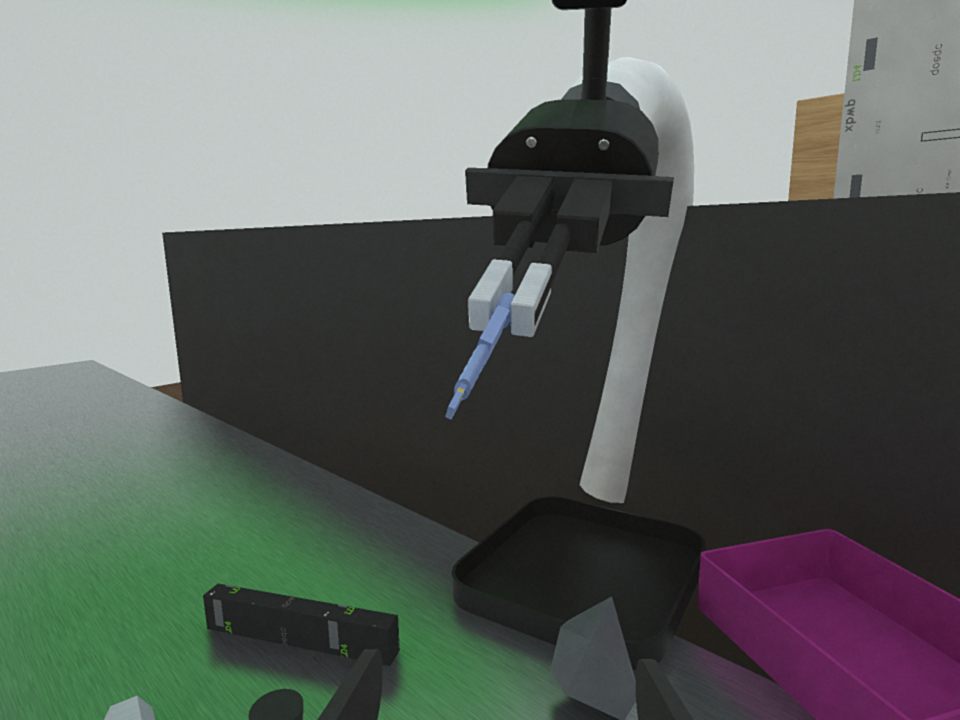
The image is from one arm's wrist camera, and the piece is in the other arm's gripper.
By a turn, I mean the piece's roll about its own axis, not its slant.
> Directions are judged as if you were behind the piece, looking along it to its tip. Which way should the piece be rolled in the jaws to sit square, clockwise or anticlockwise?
clockwise

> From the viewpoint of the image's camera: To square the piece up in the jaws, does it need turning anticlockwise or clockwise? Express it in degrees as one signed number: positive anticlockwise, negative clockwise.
+18

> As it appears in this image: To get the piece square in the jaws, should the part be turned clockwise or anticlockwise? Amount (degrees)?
18 deg anticlockwise

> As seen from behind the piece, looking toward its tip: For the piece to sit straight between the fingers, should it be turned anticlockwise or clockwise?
clockwise
